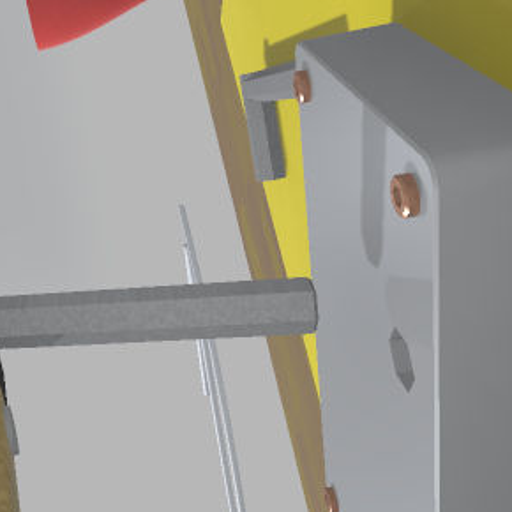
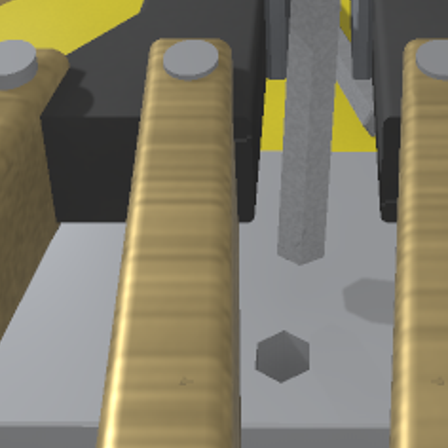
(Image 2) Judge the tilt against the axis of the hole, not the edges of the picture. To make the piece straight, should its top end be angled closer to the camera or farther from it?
It should be angled closer to the camera.
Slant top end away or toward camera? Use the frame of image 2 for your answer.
toward
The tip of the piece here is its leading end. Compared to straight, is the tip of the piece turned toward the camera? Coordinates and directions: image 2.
Yes
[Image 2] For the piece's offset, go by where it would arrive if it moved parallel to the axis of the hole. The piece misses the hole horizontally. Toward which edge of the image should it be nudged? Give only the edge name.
left
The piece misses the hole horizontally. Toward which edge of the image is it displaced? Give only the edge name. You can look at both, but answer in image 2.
right
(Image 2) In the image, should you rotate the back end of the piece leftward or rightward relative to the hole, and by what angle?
Leftward, 4°
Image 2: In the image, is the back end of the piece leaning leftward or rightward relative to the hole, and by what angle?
Rightward, 4°
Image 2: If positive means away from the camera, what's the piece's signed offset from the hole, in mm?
+10.7 mm
